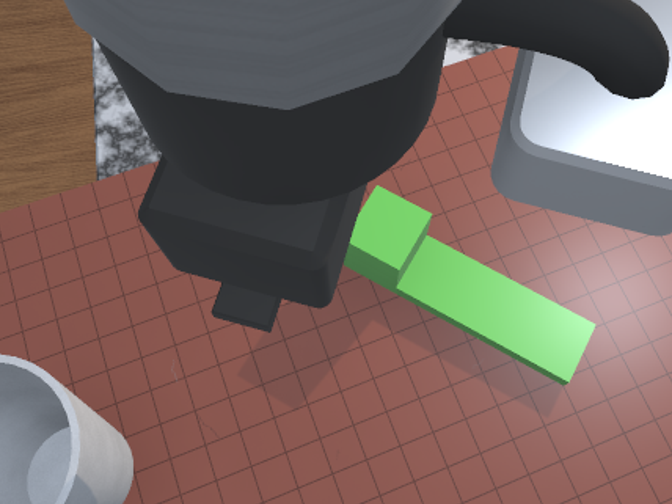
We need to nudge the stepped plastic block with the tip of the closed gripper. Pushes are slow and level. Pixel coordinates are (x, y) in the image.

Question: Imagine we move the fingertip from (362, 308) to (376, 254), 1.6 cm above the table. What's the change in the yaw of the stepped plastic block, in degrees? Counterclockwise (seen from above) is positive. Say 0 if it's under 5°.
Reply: -16
